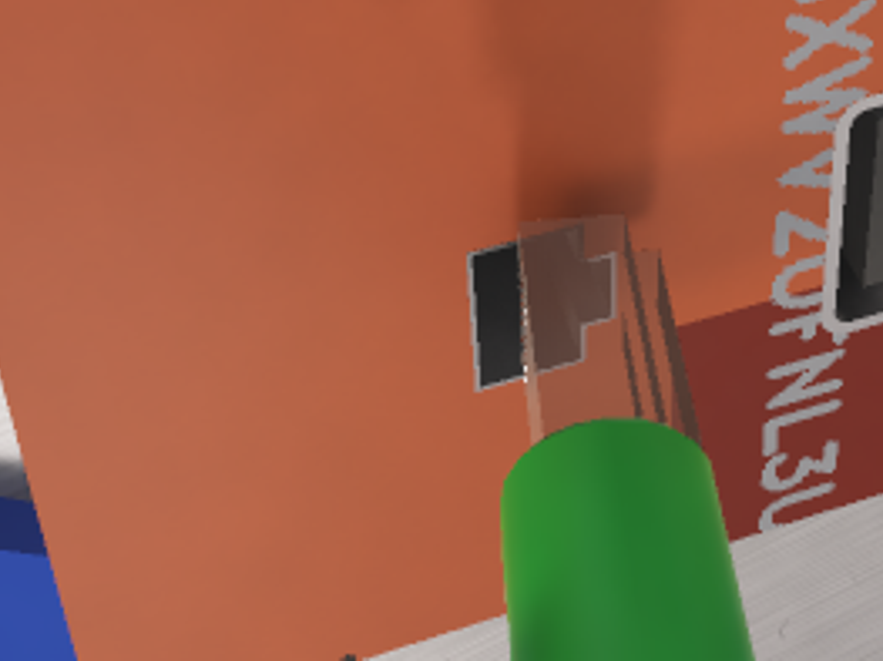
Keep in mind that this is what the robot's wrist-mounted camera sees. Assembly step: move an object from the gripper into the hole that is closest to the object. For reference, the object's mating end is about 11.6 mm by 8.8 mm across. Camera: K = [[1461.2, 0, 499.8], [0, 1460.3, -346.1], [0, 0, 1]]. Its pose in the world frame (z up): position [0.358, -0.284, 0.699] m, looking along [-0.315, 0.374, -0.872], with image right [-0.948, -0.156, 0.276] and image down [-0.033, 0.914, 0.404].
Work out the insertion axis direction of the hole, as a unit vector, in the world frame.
[0.00, 0.00, -1.00]
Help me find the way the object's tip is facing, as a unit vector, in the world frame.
[-0.19, -0.04, -0.98]
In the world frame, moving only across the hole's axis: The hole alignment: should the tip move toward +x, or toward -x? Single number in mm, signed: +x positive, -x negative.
1.4
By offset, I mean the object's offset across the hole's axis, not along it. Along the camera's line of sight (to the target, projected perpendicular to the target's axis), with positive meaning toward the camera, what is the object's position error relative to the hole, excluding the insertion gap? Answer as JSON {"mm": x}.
{"mm": 3.4}
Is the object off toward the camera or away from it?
toward
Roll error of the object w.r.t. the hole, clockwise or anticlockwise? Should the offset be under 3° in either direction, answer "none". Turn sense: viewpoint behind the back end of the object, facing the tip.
none
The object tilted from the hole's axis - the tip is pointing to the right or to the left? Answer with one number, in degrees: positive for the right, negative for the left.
11
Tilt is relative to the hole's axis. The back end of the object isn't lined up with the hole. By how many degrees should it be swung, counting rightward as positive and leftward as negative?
+11°
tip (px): (571, 282)
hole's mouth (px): (528, 308)
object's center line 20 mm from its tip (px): (619, 599)
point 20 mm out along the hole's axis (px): (637, 604)
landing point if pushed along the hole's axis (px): (560, 255)
